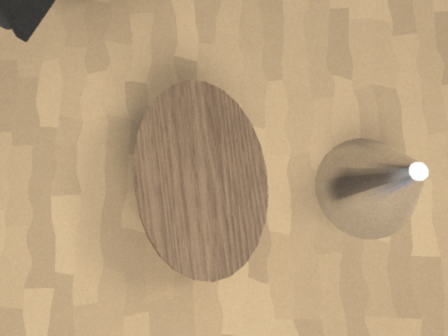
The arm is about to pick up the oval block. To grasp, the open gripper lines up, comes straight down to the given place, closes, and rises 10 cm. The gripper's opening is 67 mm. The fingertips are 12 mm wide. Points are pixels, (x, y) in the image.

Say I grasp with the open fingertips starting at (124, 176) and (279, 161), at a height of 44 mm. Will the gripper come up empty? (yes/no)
yes
